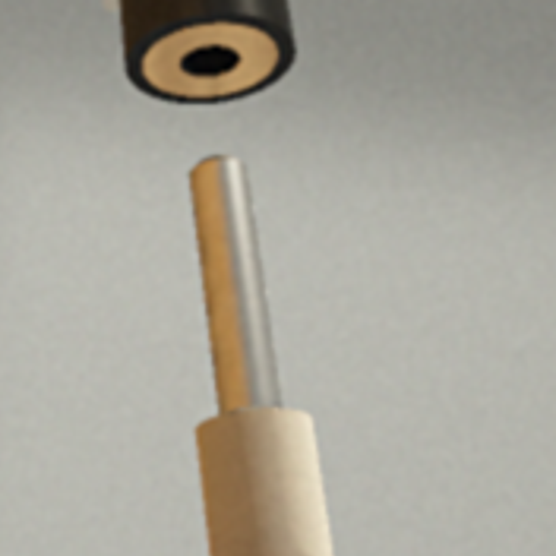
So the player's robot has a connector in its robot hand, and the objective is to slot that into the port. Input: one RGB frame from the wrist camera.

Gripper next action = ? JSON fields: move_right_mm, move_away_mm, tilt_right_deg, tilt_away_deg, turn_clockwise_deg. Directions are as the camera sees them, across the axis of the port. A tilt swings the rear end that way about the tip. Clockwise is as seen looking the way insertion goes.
{"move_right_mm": 0.4, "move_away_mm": -1.7, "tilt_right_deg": -1, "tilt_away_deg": -3, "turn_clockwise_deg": 0}
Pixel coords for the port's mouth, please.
(210, 61)
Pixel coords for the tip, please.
(217, 163)
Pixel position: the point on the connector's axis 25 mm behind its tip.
(268, 541)
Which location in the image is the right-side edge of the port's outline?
(241, 57)
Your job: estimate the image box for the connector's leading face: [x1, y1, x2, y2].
[196, 154, 237, 172]
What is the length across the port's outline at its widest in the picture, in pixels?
62 px
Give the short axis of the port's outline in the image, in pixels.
32 px
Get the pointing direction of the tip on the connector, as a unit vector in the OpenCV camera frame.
[-0.04, -0.87, 0.49]
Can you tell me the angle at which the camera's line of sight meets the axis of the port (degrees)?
58°
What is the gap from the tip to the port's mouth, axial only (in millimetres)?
7.1 mm
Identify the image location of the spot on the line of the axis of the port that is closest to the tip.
(221, 150)
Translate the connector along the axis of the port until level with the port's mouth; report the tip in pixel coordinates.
(206, 74)
